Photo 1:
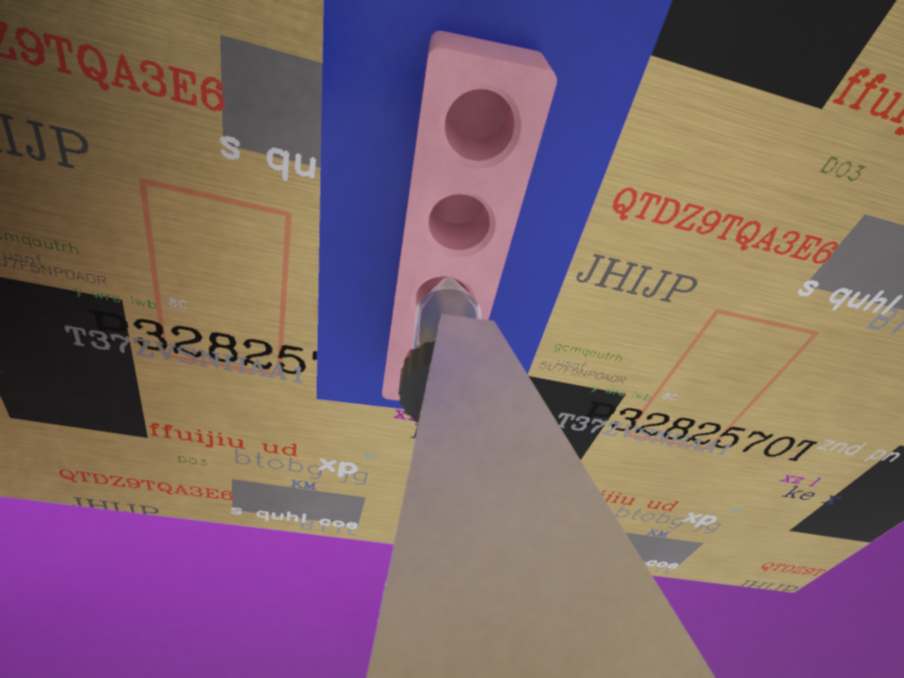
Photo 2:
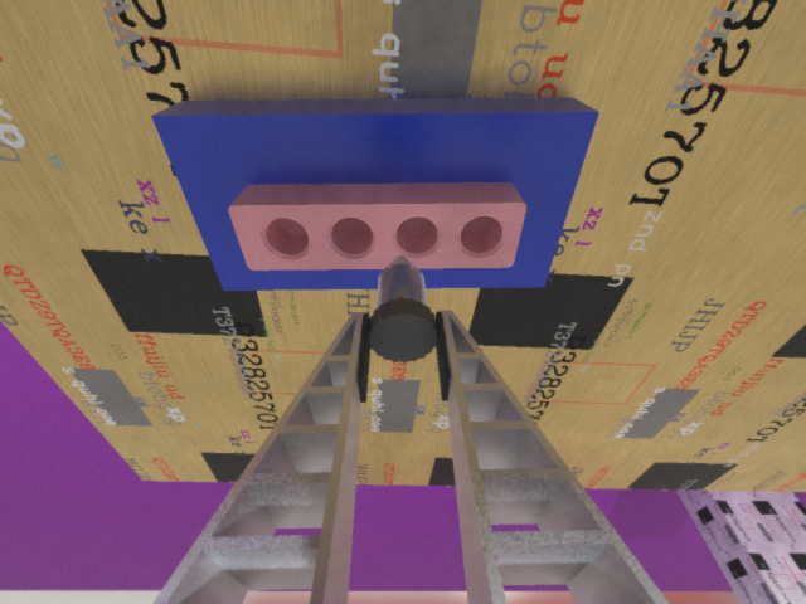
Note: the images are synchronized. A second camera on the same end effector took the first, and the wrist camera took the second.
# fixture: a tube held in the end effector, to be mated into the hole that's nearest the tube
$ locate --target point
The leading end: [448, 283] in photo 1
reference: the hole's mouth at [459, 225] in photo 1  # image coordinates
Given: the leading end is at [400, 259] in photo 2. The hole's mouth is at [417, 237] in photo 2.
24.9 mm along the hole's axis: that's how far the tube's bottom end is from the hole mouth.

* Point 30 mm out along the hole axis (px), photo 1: [460, 270]
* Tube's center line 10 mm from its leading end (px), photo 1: [448, 300]
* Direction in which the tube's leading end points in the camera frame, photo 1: [0.00, -0.63, 0.77]
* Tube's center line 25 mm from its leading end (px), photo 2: [401, 291]
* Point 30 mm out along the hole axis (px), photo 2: [419, 269]
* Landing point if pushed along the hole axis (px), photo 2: [399, 234]
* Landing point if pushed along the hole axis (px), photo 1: [448, 246]
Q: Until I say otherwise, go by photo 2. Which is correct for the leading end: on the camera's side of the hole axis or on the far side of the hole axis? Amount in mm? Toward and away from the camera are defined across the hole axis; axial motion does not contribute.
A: 3 mm to the camera's side
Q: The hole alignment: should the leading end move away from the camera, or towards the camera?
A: Away
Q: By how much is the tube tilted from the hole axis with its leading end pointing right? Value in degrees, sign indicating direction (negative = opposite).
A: -1
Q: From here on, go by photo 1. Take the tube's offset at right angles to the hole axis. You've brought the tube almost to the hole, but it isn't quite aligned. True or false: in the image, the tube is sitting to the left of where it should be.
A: True
